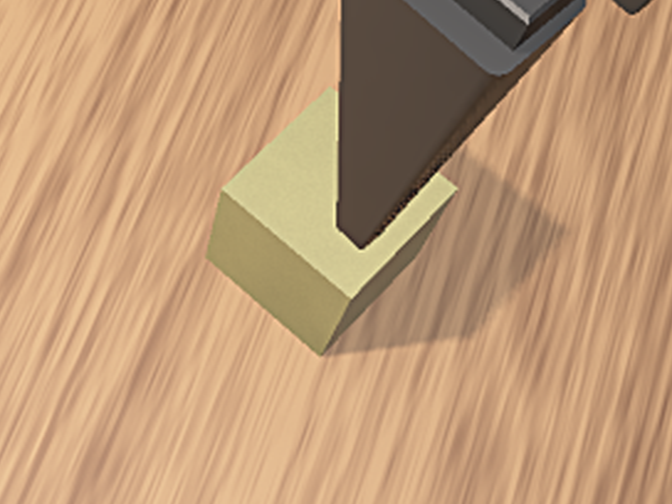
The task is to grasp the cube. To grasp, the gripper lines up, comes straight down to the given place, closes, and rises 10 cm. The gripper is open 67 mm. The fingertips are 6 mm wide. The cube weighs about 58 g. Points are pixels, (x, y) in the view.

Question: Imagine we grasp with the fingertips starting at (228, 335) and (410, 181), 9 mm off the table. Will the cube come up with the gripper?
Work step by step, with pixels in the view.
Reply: Way in: clear.
The fingers overlap it by 31 mm from their tips.
Width at the pads: 40 mm
Once gripped, the pads press on it head-on.
Weight: about 58 g
Center of mass: (324, 224), 3 mm horizontally from the middle of where it's gripped
The pads can hold that.
Answer: Yes.
